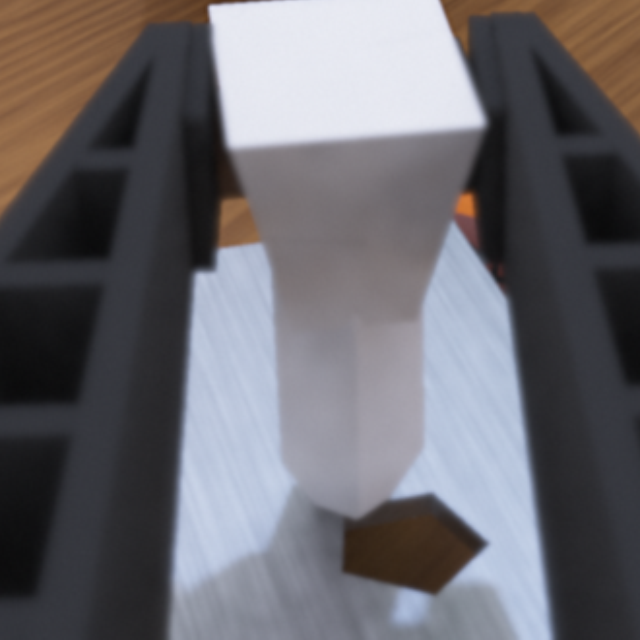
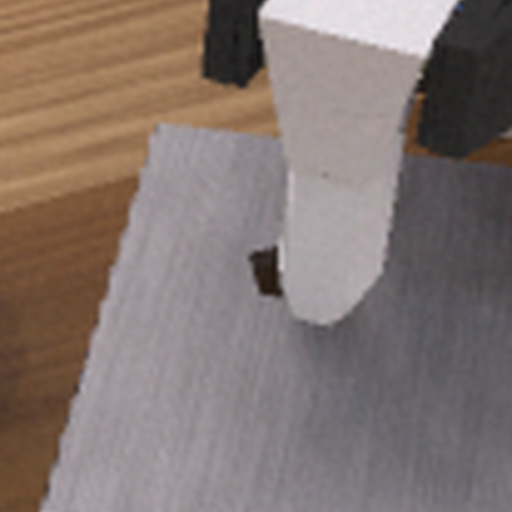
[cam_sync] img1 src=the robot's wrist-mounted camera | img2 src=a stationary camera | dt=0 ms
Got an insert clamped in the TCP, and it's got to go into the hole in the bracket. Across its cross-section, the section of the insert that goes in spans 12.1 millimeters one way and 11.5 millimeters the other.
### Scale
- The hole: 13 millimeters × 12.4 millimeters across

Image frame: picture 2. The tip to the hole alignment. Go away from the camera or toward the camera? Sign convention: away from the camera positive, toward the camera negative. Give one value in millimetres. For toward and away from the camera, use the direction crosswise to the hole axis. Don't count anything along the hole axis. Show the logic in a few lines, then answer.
Picture 2: tip at (318, 308), hole at (301, 271)
Picture 1: tip at (351, 492), hole at (408, 541)
Let g be the gap along the axis, d the offset away from picture 2's camera, and s the offset to the right in picture 2
s ≈ 2.4 mm
In picture 2 it looks -4.0 mm out along the axis: 0.81 g + 0.59 d = -4.0
In picture 1 it looks 3.9 mm out along the axis: 0.76 g - 0.6 d - 0.27 s = 3.9
Solving: g = 0.3 mm, d = -7.2 mm
Answer: 7.2

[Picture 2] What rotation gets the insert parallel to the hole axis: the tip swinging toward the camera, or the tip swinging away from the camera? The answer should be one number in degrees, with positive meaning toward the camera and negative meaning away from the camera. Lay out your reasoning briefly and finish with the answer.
If it were straight, the insert would be seen about 54° from end-on
It's seen about 55° from end-on
Its top leans 55 - 54 = 1° away from the camera, so its tip points toward the camera
Answer: -1

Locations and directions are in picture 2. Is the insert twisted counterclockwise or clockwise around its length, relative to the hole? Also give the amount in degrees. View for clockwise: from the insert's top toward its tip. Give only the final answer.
10° clockwise

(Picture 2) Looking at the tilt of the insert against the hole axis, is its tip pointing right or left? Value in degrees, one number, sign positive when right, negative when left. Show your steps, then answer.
Tip at (318, 308)
30 mm back along its center line: (354, 85)
If it were straight, that would be at (339, 87)
The difference has a component of 14.3 px right
At about 9.34 px/mm, that's 14.3 / 9.34 = 1.5 mm
Its top leans asin(1.5 / 30) = 3° that way, so its tip points left
Answer: -3
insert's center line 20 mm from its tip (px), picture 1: (346, 303)
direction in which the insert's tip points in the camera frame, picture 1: [0.02, 0.86, 0.50]
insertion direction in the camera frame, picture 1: [-0.02, 0.88, 0.47]
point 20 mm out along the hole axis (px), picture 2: (314, 127)
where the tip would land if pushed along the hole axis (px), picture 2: (318, 310)
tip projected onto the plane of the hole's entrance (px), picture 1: (351, 494)

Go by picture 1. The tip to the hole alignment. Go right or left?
right

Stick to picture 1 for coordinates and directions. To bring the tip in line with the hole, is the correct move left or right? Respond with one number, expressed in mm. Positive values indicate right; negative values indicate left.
5.0
